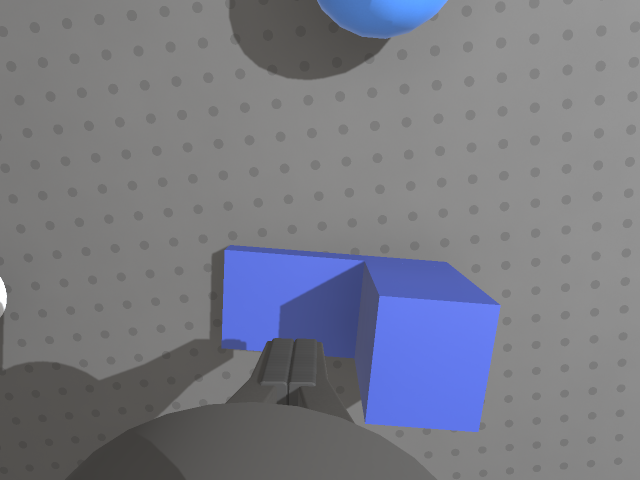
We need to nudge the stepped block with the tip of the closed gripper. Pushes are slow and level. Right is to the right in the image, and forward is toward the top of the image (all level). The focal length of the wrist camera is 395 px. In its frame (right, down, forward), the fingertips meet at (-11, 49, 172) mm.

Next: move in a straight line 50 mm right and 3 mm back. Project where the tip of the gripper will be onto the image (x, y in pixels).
(410, 359)

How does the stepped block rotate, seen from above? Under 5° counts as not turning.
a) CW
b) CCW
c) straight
c

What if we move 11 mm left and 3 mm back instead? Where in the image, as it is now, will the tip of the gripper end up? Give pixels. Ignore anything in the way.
(268, 358)

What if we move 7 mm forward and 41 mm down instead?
(299, 303)

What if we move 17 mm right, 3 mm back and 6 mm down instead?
(333, 352)

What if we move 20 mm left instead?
(248, 352)

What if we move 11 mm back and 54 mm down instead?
(301, 324)

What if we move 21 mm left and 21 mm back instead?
(247, 396)
